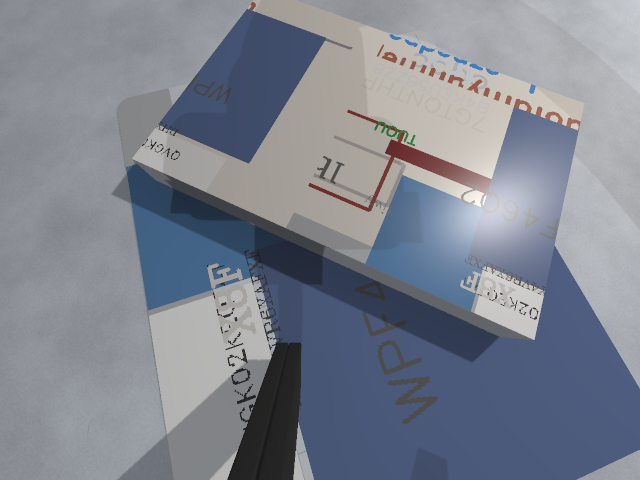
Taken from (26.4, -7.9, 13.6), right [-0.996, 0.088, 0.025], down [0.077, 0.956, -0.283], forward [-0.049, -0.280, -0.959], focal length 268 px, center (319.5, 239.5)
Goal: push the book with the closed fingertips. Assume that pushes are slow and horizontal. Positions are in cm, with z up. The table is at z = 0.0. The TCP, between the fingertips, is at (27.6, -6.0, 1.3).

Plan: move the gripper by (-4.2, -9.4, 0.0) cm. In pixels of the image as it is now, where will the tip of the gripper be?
(358, 165)

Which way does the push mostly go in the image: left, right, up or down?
up

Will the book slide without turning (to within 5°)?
Yes.
